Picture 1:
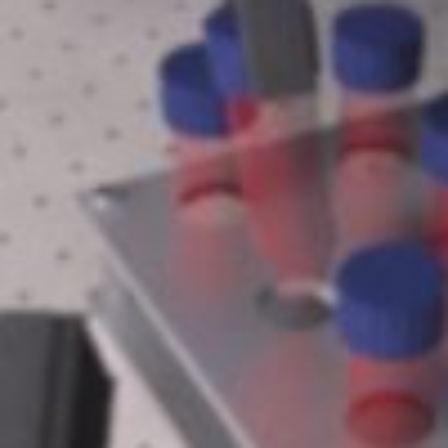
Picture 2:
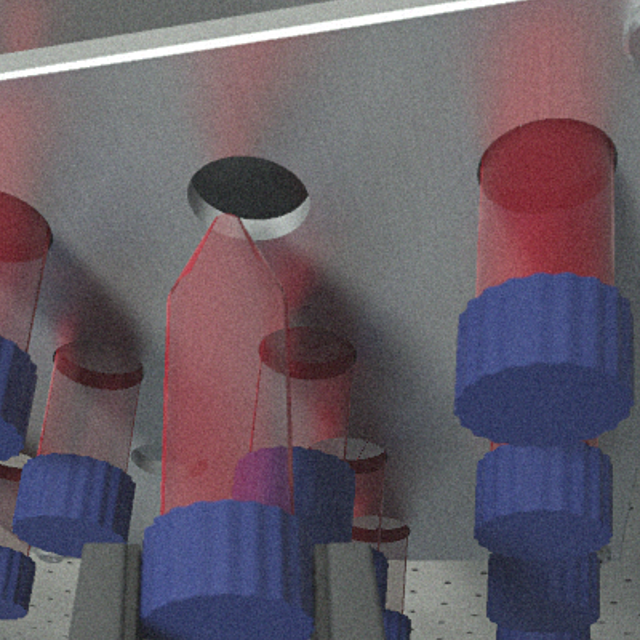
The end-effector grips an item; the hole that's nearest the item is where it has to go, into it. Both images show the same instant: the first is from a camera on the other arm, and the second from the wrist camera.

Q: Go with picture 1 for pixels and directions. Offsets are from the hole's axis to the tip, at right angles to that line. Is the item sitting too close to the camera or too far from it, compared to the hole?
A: Too close

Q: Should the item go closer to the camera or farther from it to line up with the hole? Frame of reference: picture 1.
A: Farther

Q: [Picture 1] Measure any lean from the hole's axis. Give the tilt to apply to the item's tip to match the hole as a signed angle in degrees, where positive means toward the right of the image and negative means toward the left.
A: -7°

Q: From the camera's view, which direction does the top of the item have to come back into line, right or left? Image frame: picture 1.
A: Right

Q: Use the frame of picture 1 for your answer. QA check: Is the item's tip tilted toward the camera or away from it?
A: The tip is tilted 5° toward the camera.

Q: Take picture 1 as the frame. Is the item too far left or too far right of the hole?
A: right
